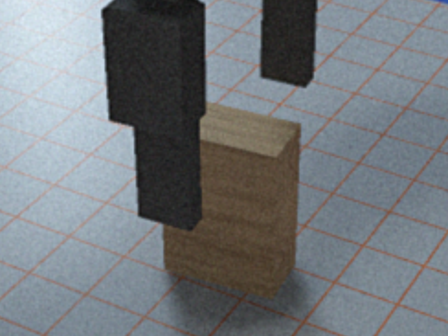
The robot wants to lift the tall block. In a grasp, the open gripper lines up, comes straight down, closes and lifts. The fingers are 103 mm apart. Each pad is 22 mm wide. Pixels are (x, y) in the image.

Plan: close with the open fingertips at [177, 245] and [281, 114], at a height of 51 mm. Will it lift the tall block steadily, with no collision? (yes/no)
yes
